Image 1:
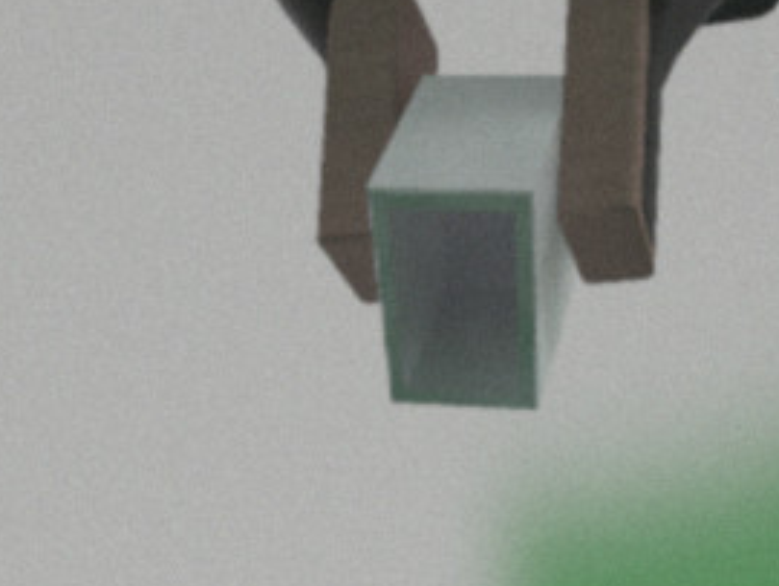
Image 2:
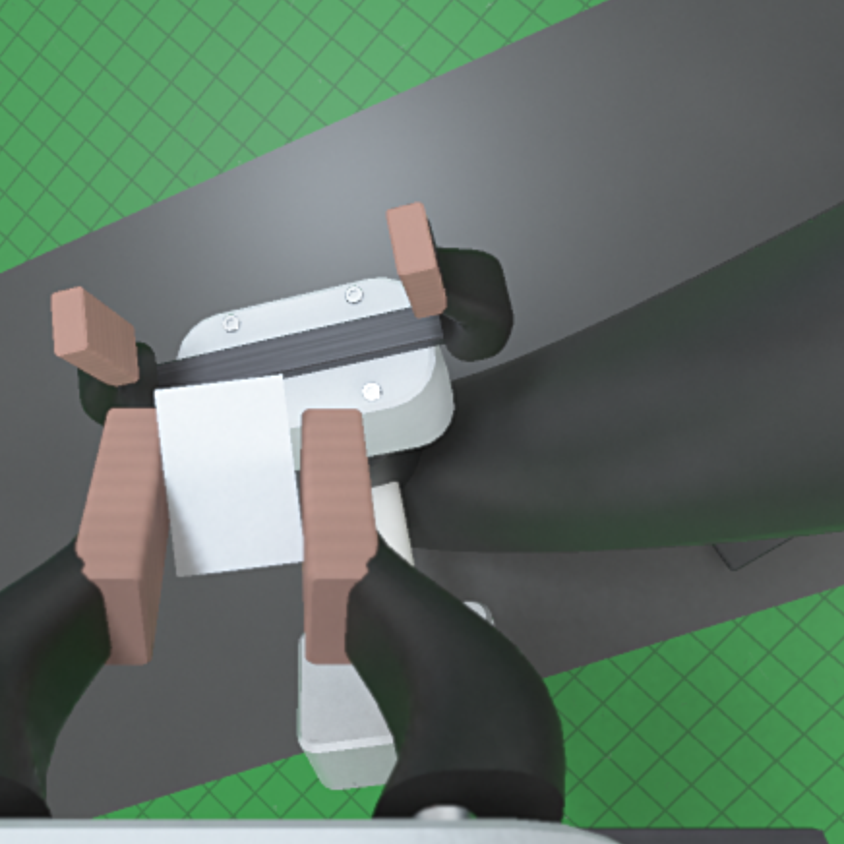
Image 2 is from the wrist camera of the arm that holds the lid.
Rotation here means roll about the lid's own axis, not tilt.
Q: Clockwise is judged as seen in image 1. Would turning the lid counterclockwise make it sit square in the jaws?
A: yes
